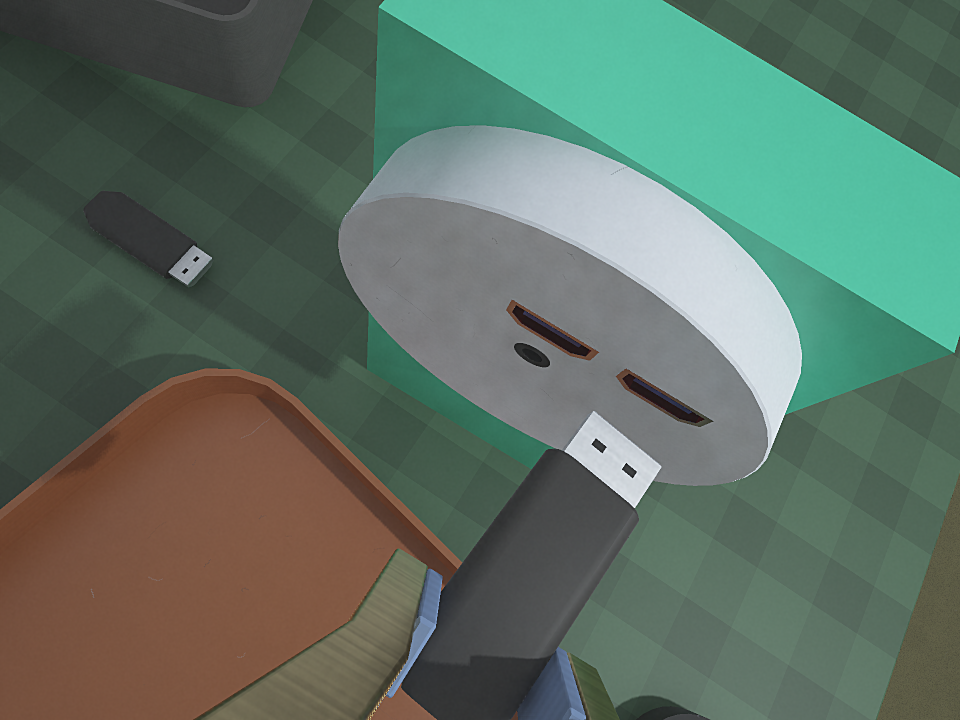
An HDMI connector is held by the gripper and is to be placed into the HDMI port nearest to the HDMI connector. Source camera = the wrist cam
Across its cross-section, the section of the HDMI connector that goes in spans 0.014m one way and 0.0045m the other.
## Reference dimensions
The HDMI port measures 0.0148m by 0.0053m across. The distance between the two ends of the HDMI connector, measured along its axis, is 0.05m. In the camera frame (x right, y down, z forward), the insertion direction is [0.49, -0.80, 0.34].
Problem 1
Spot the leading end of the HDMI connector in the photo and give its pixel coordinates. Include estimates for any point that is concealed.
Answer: [622, 440]
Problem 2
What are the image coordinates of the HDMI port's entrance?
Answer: [660, 399]
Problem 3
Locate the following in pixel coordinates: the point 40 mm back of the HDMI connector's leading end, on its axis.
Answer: [474, 653]
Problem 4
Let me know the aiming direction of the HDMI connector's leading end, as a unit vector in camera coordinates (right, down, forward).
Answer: [0.60, -0.72, 0.35]
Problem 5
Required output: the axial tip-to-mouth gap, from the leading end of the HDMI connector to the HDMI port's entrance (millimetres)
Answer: 10 mm
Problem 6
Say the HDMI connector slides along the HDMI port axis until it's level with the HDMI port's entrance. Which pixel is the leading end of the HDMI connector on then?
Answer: [648, 388]
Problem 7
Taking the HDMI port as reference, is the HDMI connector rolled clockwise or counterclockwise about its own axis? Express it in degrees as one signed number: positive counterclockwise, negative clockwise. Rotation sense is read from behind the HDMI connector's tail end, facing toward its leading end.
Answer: -2
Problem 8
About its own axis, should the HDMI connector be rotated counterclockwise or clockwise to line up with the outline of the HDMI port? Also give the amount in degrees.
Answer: counterclockwise, 2 degrees
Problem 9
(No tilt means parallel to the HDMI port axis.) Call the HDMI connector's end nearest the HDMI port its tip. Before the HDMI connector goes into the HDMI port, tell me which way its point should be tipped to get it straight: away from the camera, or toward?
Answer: Toward
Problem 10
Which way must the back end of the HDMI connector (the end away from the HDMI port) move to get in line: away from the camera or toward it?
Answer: Away from the camera
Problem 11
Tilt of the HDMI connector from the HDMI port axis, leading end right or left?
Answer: right
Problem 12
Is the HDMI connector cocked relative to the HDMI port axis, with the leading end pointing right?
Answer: yes
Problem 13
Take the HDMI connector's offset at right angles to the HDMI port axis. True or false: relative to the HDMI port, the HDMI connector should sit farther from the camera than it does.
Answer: True
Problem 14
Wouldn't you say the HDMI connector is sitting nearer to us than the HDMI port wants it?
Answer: Yes
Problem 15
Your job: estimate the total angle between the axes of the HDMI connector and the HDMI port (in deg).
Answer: 8 degrees
